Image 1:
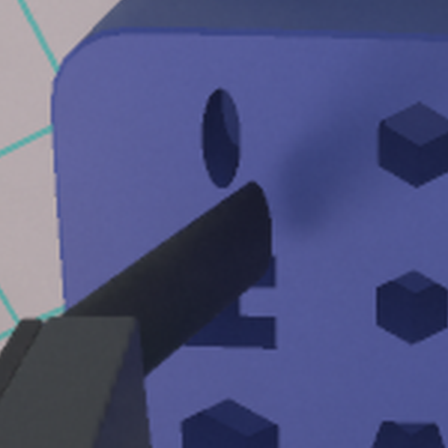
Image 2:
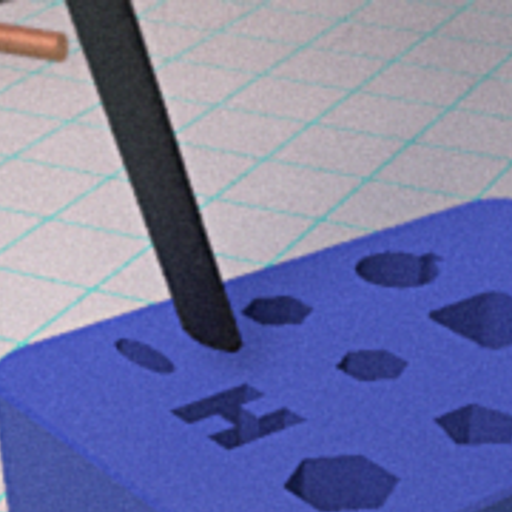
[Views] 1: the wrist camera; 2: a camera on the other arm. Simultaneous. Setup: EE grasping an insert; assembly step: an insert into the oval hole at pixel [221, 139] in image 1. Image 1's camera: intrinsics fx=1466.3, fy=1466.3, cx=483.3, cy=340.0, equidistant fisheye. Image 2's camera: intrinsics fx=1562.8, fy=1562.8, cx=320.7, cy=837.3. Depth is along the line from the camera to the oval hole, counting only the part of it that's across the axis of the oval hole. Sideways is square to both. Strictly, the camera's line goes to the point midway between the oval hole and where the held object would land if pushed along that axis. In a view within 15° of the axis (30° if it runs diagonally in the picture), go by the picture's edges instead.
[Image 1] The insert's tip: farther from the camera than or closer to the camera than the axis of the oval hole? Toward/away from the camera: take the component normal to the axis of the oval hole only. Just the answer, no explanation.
Farther

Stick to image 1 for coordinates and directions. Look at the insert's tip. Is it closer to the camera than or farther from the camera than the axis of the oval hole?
Farther

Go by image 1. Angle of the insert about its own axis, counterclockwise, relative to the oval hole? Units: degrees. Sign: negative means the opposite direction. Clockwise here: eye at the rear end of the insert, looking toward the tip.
2

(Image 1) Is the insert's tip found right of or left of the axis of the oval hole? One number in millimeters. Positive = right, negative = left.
8.2

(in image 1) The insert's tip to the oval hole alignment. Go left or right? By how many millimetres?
8.2 mm left

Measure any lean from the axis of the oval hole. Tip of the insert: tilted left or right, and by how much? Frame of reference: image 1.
Right by 17°

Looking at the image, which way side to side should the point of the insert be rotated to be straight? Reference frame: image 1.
Left
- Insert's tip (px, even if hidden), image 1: [257, 229]
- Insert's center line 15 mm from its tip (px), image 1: [200, 272]
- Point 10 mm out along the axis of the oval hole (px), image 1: [207, 166]
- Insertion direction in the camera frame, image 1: [-0.01, -0.44, 0.90]
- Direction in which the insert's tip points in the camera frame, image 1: [0.29, -0.39, 0.87]
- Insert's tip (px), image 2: [212, 337]
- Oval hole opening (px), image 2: [144, 355]
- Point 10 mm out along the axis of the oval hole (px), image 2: [140, 287]
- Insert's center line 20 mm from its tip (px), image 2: [168, 208]
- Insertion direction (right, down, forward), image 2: [-0.02, 0.73, 0.69]
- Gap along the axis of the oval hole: 4.9 mm
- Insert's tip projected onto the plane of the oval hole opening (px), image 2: [213, 371]
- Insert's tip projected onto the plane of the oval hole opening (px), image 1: [262, 214]

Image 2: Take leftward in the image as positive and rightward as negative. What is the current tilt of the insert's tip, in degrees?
-15°
